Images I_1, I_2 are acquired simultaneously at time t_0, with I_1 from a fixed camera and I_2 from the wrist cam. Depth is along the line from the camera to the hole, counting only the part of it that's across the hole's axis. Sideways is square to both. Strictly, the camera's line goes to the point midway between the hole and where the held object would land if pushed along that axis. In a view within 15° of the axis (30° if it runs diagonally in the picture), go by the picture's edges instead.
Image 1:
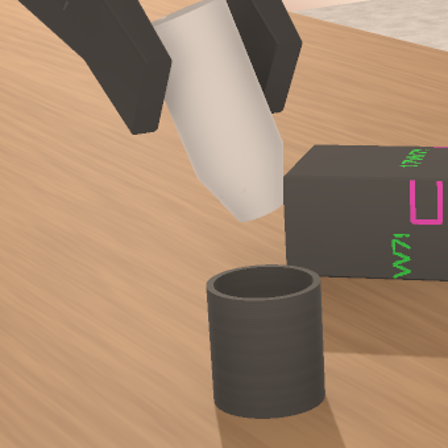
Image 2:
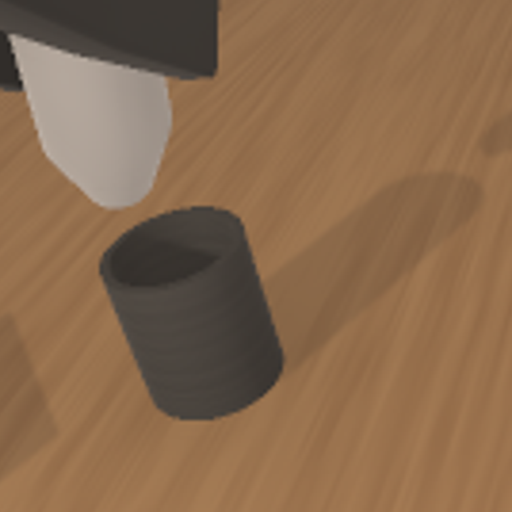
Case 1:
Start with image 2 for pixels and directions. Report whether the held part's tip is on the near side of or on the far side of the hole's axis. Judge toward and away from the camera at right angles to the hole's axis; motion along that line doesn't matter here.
near side
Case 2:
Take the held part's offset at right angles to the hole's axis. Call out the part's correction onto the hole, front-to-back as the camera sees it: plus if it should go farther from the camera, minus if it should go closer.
+1 mm
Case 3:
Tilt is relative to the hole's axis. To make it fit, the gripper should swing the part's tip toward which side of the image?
Right
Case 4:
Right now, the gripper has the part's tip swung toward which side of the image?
Left
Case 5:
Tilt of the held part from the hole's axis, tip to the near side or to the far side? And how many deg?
far side, 20°
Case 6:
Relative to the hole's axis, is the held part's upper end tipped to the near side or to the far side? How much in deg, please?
near side, 20°
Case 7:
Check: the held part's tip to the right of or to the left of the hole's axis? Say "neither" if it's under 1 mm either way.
left
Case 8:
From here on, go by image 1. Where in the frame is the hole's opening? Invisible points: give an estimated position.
[263, 282]
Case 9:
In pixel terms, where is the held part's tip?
[261, 211]
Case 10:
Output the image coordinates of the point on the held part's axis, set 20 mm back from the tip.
[225, 124]
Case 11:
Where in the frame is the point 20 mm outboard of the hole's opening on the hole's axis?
[258, 191]
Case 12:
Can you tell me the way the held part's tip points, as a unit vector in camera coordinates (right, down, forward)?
[0.38, 0.87, 0.32]
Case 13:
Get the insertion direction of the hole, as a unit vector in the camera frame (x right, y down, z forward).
[0.05, 0.91, 0.41]
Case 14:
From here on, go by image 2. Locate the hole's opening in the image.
[170, 247]
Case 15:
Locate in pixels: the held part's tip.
[120, 183]
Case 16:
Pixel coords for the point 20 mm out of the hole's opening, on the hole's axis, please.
[133, 139]
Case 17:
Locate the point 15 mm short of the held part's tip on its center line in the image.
[102, 111]
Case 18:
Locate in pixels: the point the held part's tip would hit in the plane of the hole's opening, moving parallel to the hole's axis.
[148, 260]
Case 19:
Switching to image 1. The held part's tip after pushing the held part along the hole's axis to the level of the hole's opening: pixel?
[264, 275]
